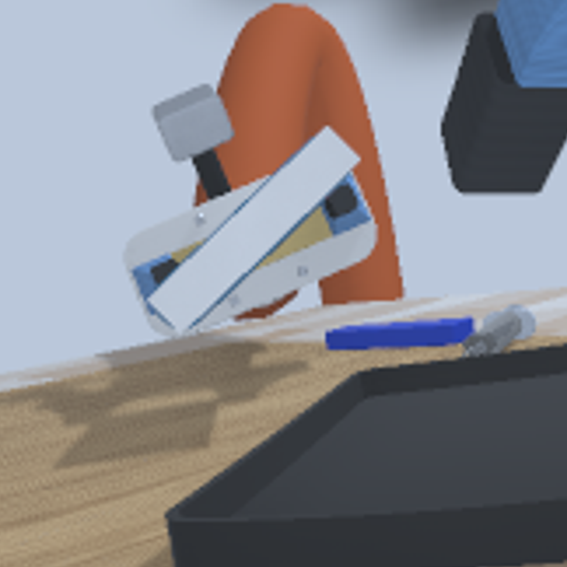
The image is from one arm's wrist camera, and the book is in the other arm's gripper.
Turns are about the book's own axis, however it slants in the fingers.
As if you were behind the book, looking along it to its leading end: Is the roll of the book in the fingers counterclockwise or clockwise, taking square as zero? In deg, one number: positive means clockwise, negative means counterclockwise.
21

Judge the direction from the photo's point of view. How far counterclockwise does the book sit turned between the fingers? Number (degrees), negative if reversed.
21

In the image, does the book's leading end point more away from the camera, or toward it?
toward

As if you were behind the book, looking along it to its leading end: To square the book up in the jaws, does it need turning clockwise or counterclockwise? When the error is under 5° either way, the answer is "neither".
counterclockwise

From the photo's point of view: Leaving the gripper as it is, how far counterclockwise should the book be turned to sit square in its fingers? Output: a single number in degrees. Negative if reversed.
-21
